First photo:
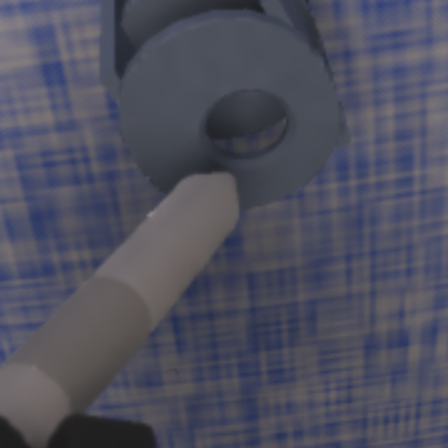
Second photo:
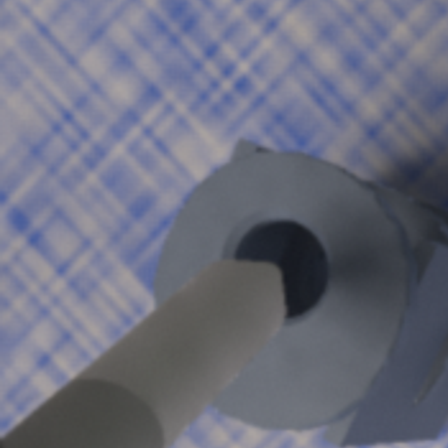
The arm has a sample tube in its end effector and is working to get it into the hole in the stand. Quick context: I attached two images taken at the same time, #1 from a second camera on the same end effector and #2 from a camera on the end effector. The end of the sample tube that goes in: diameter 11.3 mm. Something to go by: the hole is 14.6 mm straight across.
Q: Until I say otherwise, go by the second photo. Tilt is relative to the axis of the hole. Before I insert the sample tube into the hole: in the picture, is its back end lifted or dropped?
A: Dropped
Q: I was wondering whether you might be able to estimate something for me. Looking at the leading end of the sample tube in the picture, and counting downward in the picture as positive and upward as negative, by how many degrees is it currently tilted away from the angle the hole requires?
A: -26°
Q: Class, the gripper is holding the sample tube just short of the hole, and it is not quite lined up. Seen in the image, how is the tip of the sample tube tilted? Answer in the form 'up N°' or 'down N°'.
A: up 26°
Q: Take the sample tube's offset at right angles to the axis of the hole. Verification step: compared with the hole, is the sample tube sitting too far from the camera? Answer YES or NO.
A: NO
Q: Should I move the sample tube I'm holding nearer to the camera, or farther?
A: I should move it farther.
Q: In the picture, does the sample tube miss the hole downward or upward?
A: It misses downward in the picture.
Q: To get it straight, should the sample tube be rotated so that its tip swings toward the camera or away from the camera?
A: Toward the camera
